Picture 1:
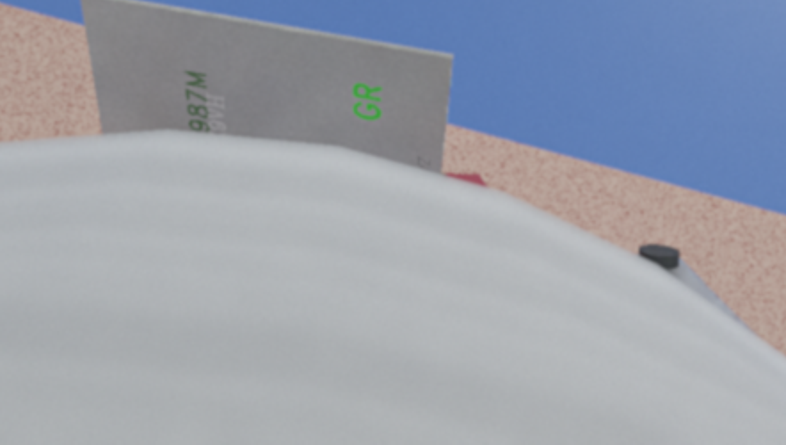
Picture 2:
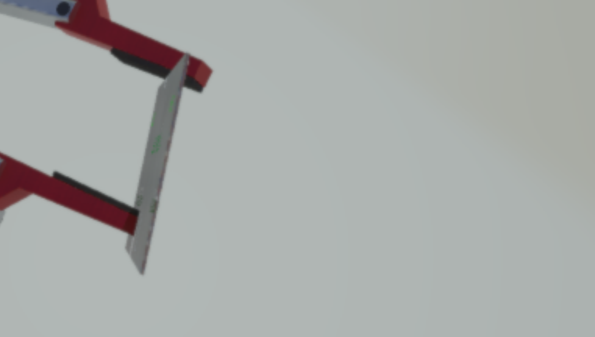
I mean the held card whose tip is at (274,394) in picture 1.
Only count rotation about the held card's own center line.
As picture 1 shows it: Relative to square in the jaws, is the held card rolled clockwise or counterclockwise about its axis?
clockwise

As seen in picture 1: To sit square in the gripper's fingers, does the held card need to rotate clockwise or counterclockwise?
counterclockwise

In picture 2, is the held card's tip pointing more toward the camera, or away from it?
toward

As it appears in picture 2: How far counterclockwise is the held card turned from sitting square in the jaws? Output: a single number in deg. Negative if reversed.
13.9

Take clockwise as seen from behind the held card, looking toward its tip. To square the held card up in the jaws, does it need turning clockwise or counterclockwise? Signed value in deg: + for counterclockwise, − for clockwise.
13.9
